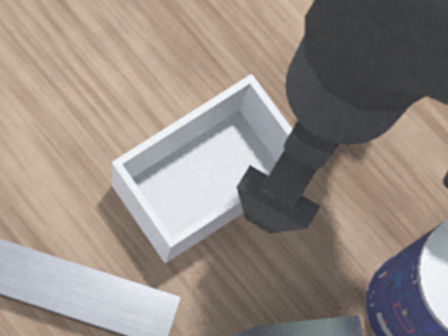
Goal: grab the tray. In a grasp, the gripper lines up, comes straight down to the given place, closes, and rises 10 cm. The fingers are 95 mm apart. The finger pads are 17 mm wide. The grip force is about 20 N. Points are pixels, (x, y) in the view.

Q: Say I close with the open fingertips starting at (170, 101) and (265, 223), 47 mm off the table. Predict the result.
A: It's held firmly, and lifts cleanly.
